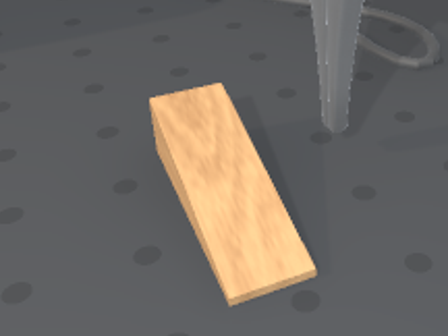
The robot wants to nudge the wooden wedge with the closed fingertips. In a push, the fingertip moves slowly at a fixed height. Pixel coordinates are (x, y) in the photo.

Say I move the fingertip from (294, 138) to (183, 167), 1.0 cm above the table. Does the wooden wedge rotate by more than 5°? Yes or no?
Yes
